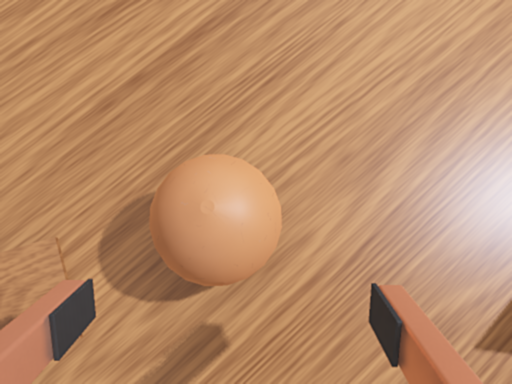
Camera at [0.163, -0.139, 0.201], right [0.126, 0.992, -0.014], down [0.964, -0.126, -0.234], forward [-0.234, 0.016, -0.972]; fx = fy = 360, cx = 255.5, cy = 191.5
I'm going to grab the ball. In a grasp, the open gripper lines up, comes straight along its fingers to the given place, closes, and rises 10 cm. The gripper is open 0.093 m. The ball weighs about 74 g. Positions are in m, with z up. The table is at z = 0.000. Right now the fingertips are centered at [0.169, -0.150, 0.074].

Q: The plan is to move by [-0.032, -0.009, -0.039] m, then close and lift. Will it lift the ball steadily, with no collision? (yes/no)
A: yes
